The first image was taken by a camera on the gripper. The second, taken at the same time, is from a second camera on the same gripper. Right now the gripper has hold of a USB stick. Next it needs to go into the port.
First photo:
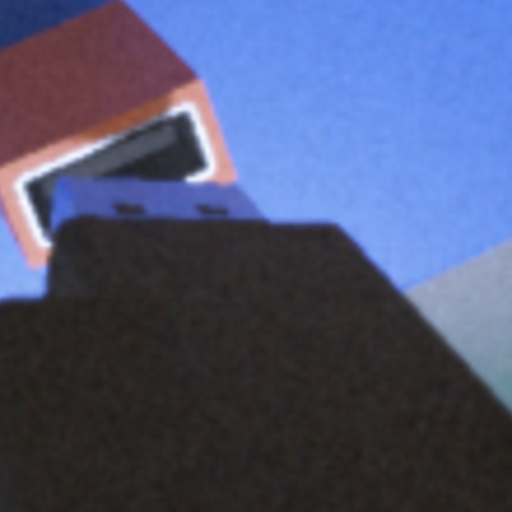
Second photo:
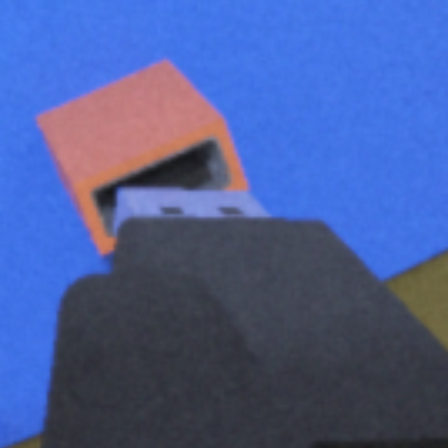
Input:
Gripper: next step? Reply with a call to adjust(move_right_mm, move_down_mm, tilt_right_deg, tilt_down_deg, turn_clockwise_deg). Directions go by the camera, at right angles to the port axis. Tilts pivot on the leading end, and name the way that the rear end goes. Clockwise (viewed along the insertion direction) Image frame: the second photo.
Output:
adjust(0.0, 0.0, -1, 0, -27)
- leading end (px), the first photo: [144, 213]
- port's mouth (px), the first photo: [116, 175]
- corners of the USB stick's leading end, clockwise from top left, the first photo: [55, 176], [239, 182], [229, 249], [47, 244]
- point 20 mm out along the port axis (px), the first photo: [199, 289]
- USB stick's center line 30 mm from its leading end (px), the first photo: [285, 417]
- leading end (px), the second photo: [181, 213]
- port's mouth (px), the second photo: [162, 187]
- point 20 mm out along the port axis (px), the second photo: [220, 268]
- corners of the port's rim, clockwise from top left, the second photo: [92, 191], [214, 137], [230, 182], [110, 235]
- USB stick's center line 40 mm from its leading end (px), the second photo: [337, 427]
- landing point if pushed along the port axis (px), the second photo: [162, 186]
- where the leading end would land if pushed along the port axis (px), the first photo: [117, 176]

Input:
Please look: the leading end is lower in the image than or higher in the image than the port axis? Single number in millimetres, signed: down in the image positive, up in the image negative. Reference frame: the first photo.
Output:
0.0
